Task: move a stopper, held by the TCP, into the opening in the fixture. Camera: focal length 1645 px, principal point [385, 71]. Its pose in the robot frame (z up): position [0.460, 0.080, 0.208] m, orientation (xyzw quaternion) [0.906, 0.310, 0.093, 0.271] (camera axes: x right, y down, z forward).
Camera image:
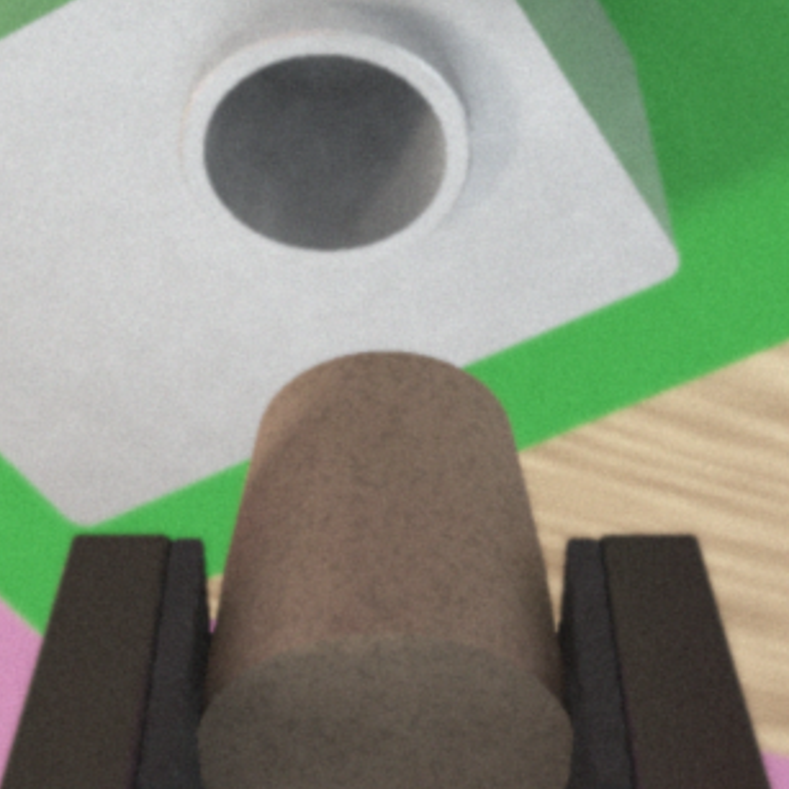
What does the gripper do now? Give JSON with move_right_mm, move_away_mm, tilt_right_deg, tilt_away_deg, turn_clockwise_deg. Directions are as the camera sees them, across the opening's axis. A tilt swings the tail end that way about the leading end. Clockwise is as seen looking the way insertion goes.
{"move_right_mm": -6.1, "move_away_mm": 0.2, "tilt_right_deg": 0, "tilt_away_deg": 0, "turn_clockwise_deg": 0}
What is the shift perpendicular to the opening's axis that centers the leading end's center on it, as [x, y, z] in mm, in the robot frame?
[-4.8, -3.7, 0.0]
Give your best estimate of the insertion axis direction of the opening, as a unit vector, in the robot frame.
[0.00, 0.00, -1.00]
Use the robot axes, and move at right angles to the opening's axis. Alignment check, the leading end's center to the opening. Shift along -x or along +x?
-x
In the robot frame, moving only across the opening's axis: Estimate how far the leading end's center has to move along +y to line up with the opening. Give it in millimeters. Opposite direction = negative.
-4
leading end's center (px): [385, 445]
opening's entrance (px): [325, 156]
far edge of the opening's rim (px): [324, 251]
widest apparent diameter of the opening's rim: 245 px
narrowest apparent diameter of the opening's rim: 197 px
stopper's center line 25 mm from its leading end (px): [385, 713]
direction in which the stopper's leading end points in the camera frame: [0.00, -0.55, 0.84]
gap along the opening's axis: 40 mm
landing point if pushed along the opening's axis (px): [385, 156]
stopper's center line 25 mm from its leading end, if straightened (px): [385, 714]
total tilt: 0°
